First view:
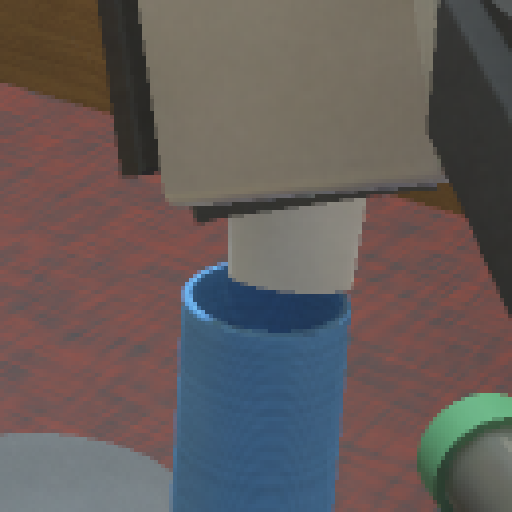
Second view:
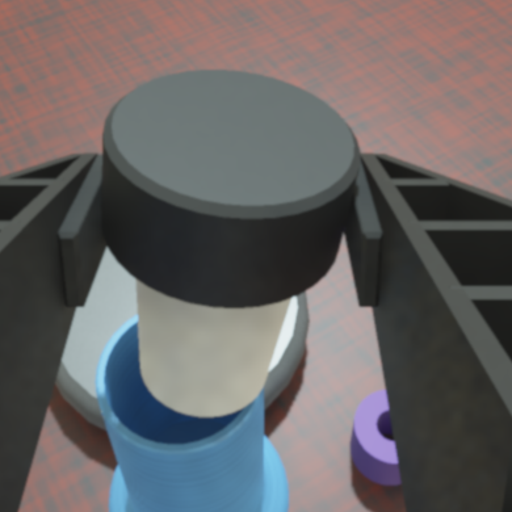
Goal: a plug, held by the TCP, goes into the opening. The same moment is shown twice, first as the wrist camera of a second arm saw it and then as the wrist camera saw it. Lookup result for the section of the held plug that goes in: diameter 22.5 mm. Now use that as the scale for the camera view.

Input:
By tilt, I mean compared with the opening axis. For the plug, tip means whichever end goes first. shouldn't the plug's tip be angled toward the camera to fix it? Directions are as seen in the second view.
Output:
no
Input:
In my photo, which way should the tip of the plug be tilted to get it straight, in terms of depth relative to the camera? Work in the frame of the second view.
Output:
Away from the camera
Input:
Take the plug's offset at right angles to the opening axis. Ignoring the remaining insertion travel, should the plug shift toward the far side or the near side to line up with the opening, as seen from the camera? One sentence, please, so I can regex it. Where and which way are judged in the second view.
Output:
It should shift toward the far side.
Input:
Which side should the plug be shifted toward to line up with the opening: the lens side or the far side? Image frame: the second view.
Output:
the far side
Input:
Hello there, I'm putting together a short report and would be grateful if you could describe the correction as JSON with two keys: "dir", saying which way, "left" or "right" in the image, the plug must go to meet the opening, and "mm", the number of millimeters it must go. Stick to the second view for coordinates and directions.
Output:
{"dir": "left", "mm": 3.8}
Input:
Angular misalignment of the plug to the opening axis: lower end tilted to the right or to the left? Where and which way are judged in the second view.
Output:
left
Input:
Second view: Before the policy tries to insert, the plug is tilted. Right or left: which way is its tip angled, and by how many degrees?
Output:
Left, 9 degrees
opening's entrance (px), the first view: (266, 296)
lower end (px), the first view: (290, 279)
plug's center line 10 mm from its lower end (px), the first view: (295, 215)
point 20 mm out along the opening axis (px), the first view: (275, 177)
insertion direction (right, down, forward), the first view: [-0.03, 0.95, 0.32]
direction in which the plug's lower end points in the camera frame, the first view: [-0.07, 0.99, 0.08]
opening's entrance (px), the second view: (180, 371)
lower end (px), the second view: (204, 364)
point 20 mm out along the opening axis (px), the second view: (168, 300)
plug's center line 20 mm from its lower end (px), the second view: (216, 267)
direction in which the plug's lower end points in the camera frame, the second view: [-0.13, 0.80, 0.58]
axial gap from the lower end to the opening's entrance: 2.5 mm
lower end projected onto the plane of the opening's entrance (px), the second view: (205, 372)
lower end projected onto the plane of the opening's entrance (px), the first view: (289, 293)
